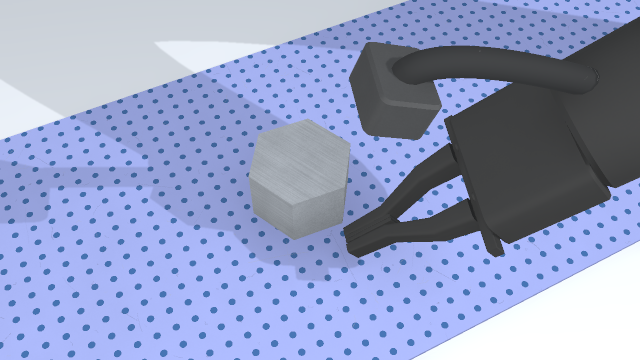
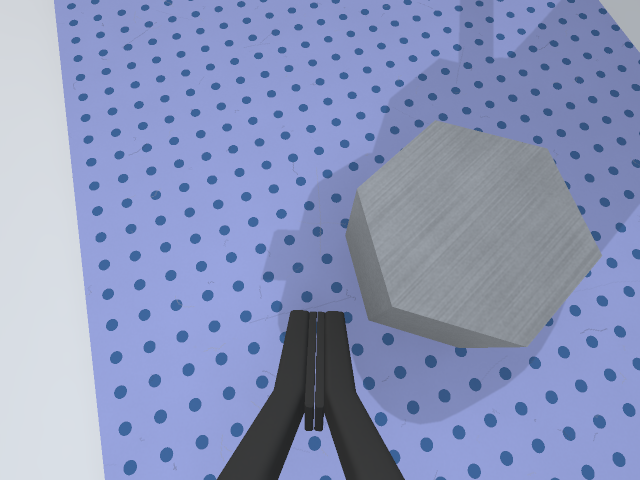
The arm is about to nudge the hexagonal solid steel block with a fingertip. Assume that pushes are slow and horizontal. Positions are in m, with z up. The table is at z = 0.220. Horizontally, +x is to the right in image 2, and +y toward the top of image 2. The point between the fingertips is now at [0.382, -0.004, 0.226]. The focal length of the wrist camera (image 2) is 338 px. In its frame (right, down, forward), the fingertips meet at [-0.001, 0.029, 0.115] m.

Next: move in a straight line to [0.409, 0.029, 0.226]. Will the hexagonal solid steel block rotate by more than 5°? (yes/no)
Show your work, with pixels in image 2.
The push goes from [316, 323] to [390, 233].
In image 2, it goes mostly up.
The center of mass is at [448, 243]. Projected to the push's height, it's at [434, 254].
The push's line passes left of the center of mass.
Pushing up, left of the center of mass, turns it clockwise.
Answer: yes

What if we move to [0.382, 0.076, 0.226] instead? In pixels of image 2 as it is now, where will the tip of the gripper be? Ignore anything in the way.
[317, 125]
